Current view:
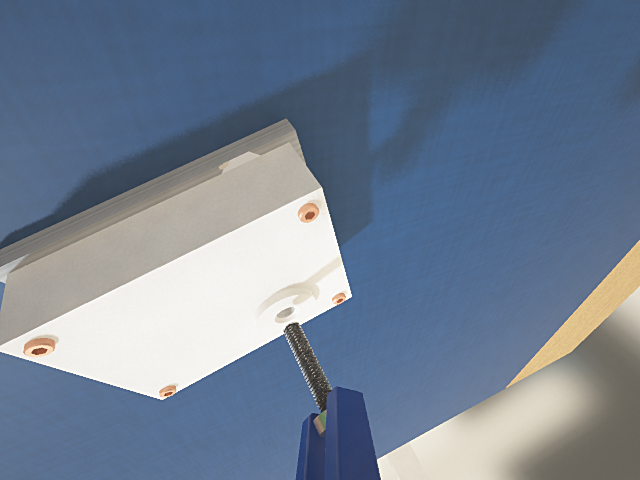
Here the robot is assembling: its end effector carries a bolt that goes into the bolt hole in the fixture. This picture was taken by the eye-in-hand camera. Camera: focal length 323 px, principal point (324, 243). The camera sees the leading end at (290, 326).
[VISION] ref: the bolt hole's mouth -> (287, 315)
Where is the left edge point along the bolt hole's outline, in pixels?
(278, 319)
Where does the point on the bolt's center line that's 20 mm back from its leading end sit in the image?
(318, 383)
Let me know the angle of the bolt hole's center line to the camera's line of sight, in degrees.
62°
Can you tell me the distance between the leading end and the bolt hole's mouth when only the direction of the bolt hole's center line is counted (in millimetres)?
6 mm
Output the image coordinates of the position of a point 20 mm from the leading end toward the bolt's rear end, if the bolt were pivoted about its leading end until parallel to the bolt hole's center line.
(316, 384)
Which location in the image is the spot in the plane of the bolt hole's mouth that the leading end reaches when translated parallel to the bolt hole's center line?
(284, 311)
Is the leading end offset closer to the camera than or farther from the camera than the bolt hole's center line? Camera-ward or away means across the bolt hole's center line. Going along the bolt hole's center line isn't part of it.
Closer
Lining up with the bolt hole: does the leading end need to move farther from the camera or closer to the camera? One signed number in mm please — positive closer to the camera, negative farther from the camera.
-3
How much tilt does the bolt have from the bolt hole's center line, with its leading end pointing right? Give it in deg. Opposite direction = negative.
-2
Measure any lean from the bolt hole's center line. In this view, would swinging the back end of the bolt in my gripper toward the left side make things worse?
No
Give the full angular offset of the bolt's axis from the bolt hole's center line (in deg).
2°
